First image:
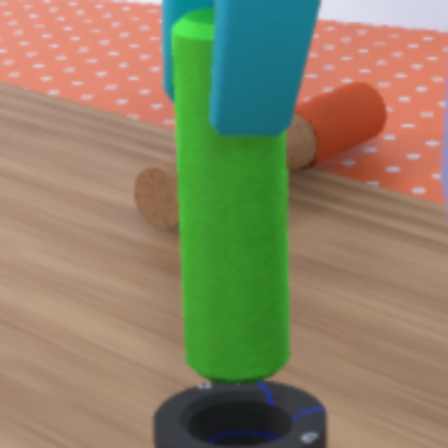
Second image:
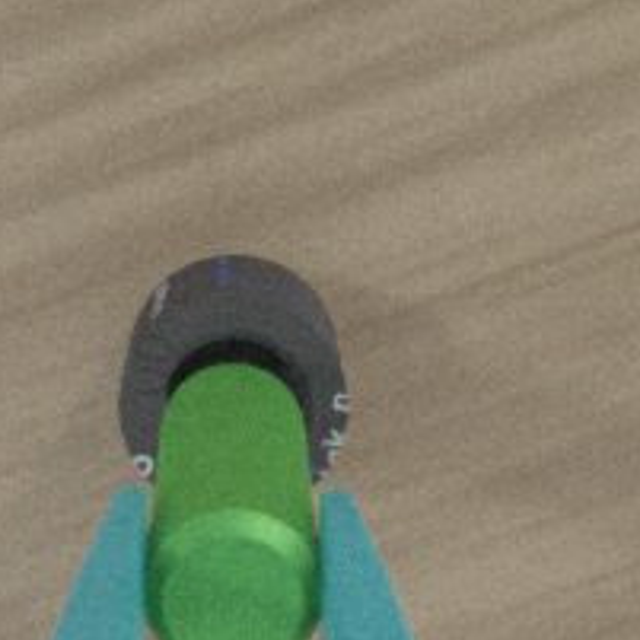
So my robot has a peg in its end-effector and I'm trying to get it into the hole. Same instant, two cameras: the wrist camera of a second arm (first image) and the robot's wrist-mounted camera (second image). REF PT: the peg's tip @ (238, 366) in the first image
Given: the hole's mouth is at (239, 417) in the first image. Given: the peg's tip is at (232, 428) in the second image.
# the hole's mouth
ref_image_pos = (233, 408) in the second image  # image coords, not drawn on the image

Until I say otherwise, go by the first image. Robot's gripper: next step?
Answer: It's lined up and straight, so push it straight in.
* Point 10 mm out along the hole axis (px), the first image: (238, 360)
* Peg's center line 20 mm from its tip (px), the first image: (234, 248)
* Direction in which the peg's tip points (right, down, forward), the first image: [0.03, 0.96, 0.29]
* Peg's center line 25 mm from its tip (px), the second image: (232, 495)
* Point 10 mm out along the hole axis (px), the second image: (232, 432)
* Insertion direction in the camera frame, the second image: [0.01, -0.35, 0.94]
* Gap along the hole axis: 9 mm
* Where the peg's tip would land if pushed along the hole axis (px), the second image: (232, 408)
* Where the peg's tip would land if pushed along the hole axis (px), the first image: (239, 417)
